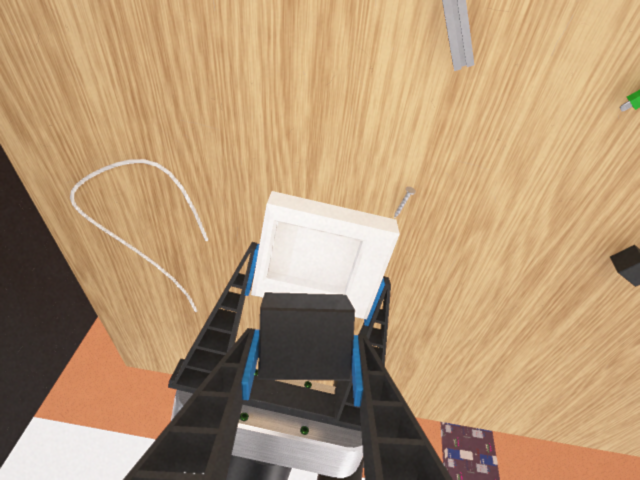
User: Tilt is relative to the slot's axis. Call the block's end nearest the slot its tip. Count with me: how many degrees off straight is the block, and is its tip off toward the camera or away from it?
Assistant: 26 degrees, away from the camera.
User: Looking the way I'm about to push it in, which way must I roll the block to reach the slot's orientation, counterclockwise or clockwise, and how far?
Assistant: Clockwise, 10°.
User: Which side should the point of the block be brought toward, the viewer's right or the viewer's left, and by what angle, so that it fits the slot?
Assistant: The viewer's right, 4°
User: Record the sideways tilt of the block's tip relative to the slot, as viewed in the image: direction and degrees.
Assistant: Left, 4°
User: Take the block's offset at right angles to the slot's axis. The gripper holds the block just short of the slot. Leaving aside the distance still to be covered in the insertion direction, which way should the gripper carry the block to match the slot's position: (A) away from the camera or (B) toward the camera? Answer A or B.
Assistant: B
